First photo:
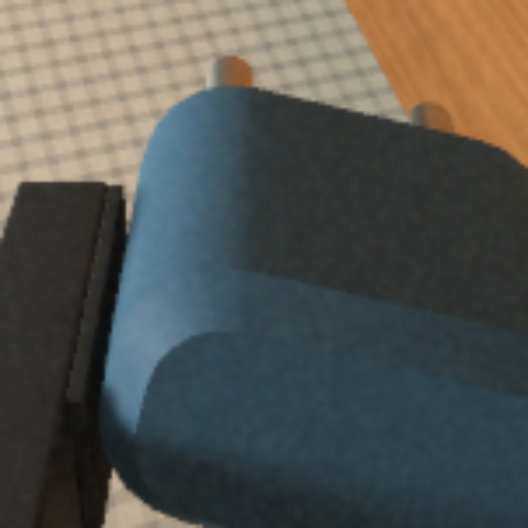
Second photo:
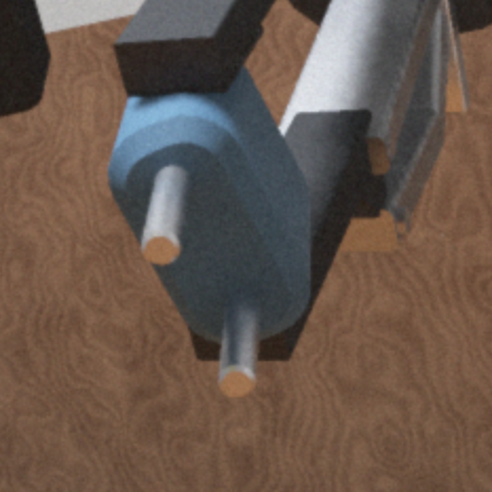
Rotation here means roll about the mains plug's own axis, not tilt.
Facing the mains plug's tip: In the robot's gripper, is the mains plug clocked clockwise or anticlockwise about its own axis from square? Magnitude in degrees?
15 deg anticlockwise
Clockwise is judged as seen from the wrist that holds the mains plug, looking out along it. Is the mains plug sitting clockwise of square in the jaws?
Yes
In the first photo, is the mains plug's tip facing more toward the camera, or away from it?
Away
